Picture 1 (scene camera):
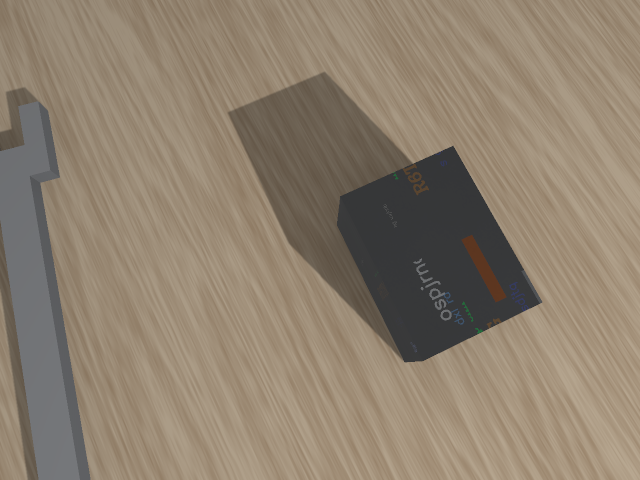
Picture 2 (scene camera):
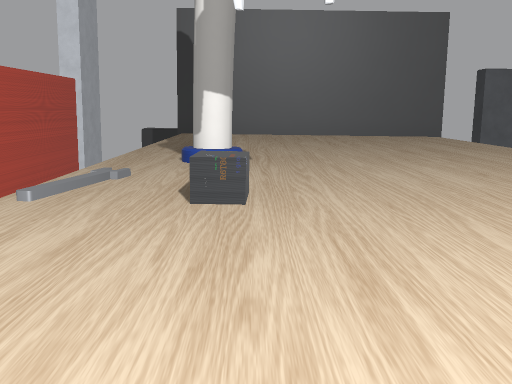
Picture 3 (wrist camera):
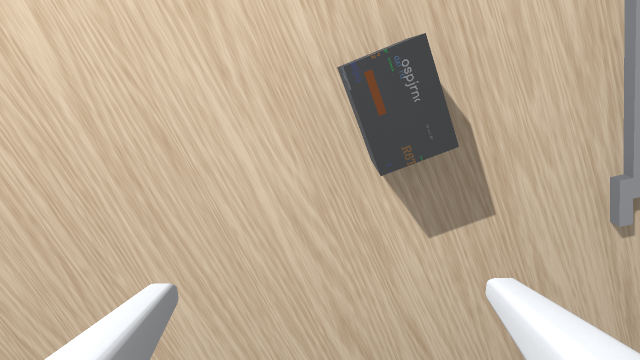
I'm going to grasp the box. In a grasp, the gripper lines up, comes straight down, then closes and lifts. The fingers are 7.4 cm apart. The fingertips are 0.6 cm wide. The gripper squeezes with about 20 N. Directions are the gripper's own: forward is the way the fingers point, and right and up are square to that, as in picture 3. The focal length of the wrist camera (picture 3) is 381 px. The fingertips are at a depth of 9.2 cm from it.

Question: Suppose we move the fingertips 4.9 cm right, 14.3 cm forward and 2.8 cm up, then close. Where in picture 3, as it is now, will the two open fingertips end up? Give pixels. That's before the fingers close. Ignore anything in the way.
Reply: (341, 108) and (469, 107)

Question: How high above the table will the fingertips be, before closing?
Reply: 1.9 cm

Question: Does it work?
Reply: Yes.

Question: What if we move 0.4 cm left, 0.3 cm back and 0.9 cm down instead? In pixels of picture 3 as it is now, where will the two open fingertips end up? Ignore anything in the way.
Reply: (159, 332) and (469, 327)

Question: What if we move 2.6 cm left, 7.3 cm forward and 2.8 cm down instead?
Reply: (183, 254) and (349, 251)

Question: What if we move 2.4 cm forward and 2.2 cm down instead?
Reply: (212, 312) and (446, 308)
